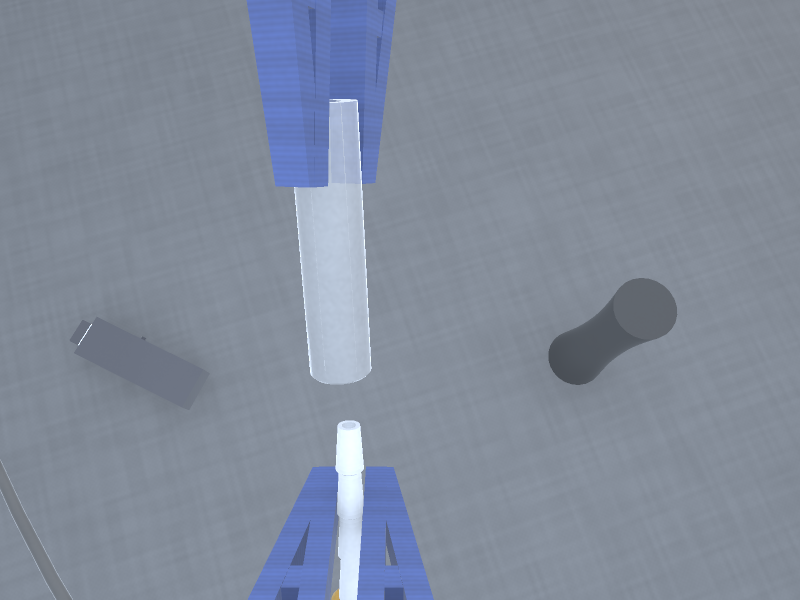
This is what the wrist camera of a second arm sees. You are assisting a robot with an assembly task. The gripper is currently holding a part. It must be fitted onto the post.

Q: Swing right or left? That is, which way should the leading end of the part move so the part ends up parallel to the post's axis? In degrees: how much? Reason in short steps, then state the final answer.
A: Leading end at [341, 371]
20 mm back along its center line: [331, 238]
If it were straight, that would be at [337, 235]
The difference has a component of 5.8 px left
At about 7.37 px/mm, that's 5.8 / 7.37 = 0.8 mm
Its rear end leans asin(0.8 / 20) = 2° that way, so its leading end points right
Answer: Left, 2°

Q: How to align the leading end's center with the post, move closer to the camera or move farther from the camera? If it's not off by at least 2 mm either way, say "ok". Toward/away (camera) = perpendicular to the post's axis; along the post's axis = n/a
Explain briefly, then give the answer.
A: Leading end at [341, 371], post at [348, 425]
Gap along the axis ≈ 8.1 mm
Pushed straight on, it lands at [342, 422]
Its miss has a component of 2.8 px farther from the camera
Scale that way ≈ 3.01 px/mm
Offset = 2.8 / 3.01 = 0.9 mm
Answer: ok

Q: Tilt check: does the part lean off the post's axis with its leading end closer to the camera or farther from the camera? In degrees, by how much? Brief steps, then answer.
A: Leading end at [341, 371]
20 mm back along its center line: [331, 238]
If it were straight, that would be at [337, 235]
The difference has a component of 2.1 px closer to the camera
At about 1.23 px/mm, that's 2.1 / 1.23 = 1.7 mm
Its rear end leans asin(1.7 / 20) = 5° that way, so its leading end points farther from the camera
Answer: Farther, 5°
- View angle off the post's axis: 64°
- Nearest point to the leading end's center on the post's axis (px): [347, 373]
